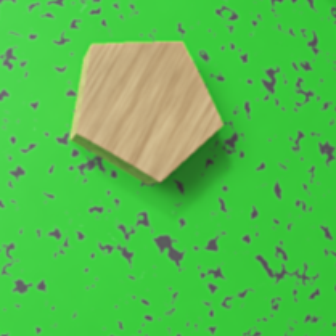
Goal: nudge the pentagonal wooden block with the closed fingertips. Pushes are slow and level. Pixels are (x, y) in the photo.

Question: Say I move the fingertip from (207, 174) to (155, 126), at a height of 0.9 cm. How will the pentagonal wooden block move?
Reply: It slides along with almost no turn.
